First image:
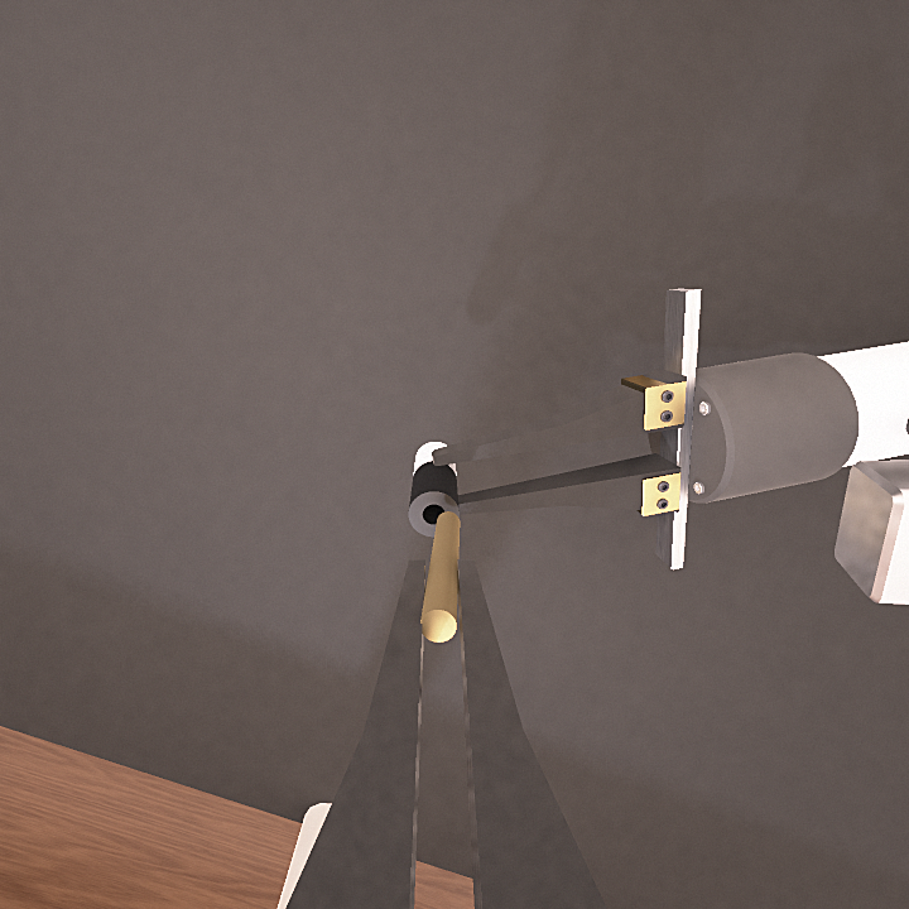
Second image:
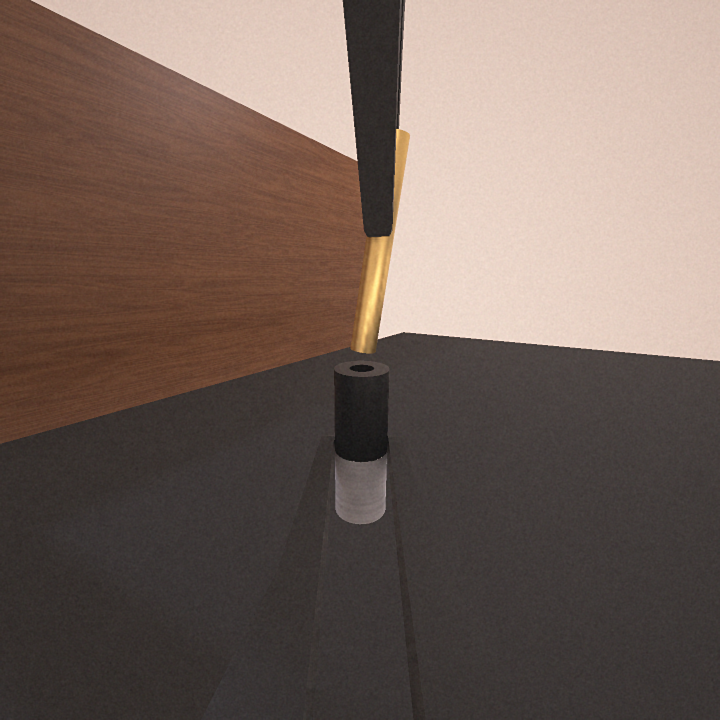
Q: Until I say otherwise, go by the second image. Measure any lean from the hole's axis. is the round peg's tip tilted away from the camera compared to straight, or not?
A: no
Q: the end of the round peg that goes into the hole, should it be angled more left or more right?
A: right
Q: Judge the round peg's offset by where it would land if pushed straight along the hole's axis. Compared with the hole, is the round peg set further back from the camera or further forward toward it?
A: Further forward
